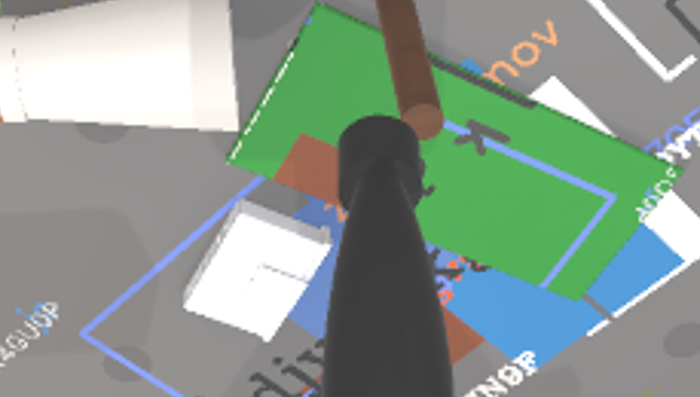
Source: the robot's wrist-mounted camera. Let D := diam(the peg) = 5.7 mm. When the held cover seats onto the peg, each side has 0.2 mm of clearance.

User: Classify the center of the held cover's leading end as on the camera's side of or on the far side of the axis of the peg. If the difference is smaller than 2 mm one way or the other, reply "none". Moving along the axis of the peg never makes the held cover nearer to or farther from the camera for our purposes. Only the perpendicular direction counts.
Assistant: Camera's side
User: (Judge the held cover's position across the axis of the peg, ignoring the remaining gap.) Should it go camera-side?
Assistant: No.
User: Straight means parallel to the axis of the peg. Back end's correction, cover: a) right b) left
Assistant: a
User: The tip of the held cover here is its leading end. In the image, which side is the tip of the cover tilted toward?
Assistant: Right
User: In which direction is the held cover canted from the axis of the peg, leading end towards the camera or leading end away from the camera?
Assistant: Towards
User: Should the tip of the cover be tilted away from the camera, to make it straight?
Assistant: Yes
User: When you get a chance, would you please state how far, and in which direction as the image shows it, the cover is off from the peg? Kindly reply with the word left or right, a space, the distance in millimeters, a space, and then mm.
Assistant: left 6.3 mm
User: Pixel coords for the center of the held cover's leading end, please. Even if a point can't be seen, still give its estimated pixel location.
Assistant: [378, 147]
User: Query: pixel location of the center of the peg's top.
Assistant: [423, 122]
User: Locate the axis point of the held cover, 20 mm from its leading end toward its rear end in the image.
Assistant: [382, 253]
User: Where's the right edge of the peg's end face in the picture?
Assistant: [444, 118]
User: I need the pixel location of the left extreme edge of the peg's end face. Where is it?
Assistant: [401, 127]
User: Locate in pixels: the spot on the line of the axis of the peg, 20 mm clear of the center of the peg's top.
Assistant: [443, 211]
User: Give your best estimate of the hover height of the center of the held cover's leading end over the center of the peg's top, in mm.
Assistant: 10.7
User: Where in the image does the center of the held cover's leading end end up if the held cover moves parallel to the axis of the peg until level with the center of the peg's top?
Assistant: [369, 101]
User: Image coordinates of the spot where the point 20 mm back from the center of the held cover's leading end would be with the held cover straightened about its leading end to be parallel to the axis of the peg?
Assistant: [396, 243]
